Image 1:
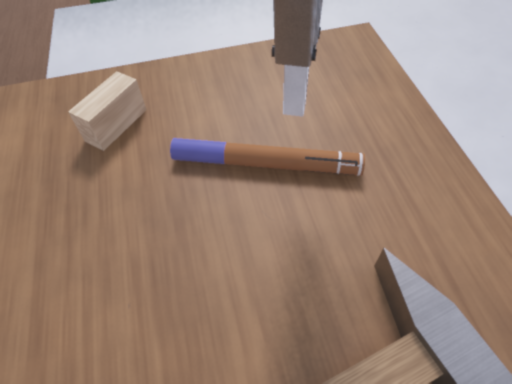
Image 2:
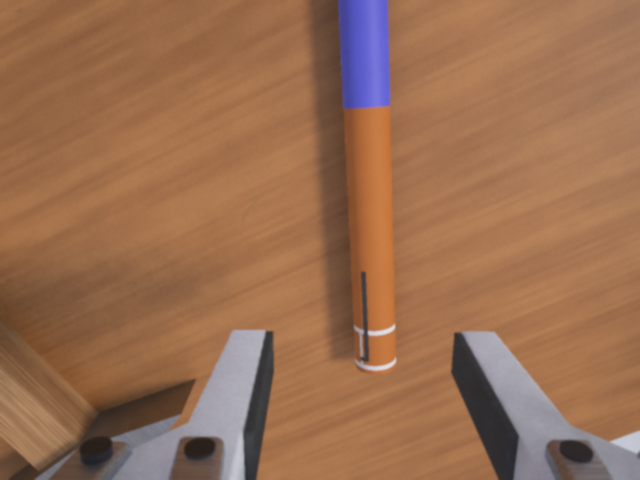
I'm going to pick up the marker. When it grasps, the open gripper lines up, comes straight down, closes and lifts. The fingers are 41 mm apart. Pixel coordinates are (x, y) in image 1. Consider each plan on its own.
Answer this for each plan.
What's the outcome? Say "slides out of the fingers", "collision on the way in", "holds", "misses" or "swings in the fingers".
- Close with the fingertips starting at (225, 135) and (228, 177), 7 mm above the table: holds
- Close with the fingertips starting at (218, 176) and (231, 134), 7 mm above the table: holds
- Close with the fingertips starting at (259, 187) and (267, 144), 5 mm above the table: holds
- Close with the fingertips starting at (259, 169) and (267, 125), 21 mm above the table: misses
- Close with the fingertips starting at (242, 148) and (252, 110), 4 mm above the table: collision on the way in
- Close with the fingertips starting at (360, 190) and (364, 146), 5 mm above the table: holds
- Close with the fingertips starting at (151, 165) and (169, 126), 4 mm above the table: misses
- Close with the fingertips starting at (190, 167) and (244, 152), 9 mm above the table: collision on the way in
